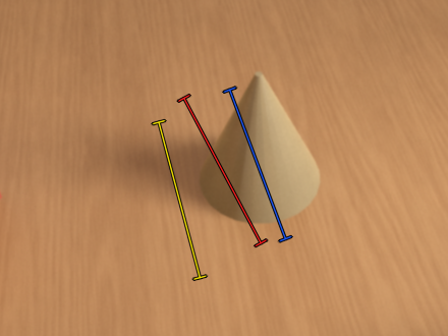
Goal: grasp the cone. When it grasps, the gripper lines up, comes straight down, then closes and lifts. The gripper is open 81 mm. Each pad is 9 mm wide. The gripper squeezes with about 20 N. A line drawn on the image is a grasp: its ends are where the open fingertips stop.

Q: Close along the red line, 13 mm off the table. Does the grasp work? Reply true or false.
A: false
